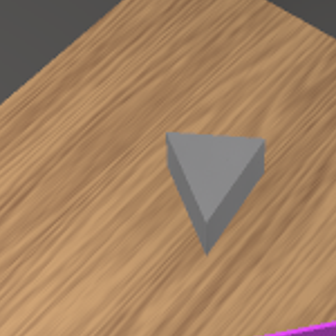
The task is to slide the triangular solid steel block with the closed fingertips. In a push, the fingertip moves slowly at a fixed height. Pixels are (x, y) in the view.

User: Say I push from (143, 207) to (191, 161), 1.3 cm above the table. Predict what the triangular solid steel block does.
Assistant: It slides, and turns clockwise by about 40° (seen from above).
